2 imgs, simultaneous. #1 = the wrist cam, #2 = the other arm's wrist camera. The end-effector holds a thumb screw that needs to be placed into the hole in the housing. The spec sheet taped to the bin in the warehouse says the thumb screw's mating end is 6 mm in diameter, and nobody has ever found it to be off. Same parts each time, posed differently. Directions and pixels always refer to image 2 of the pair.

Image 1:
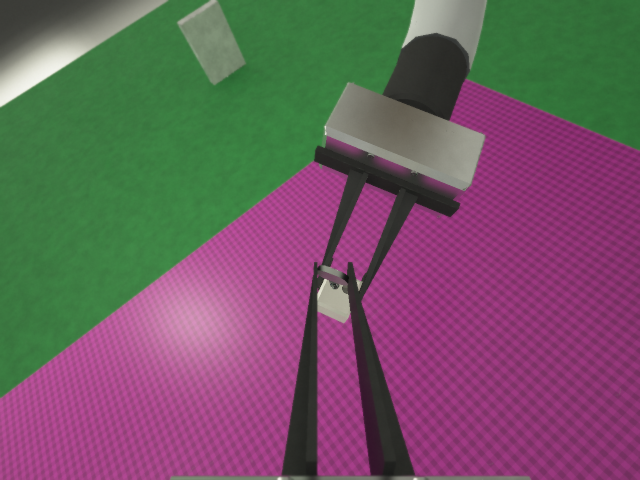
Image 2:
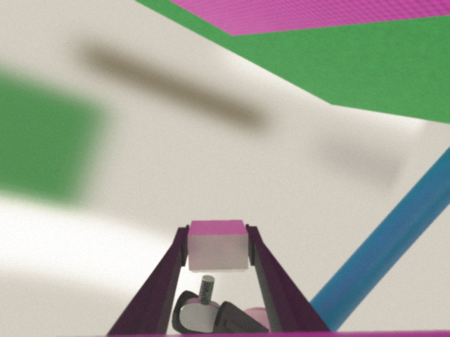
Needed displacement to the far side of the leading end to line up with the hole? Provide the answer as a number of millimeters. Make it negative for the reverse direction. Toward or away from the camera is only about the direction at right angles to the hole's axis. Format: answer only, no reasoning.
-4
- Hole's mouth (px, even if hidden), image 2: (227, 265)

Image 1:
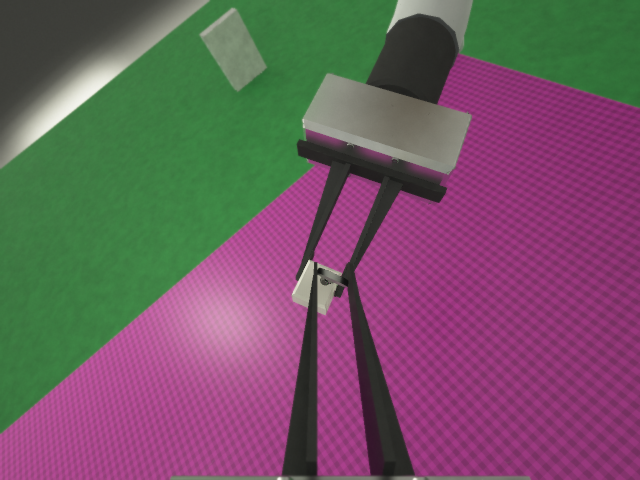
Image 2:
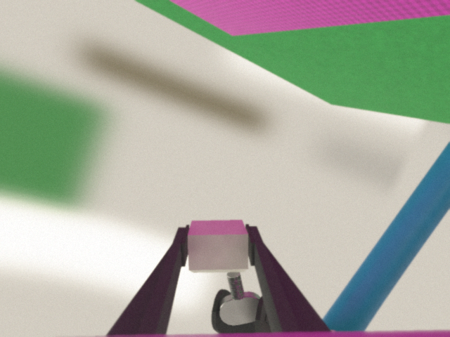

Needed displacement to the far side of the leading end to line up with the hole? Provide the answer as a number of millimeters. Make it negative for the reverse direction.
0
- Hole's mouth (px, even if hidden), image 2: (227, 265)

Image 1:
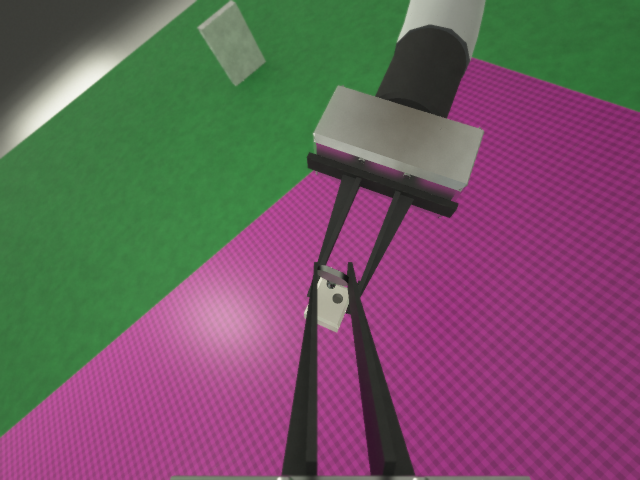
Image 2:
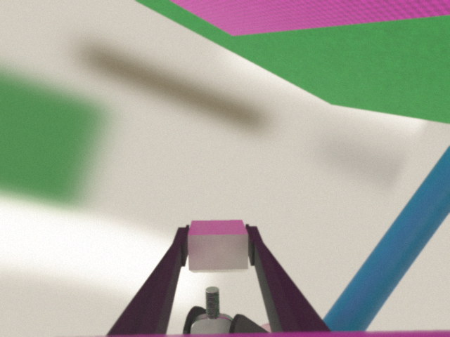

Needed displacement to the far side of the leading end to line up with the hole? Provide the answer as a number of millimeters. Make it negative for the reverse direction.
4
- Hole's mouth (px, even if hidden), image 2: (227, 265)
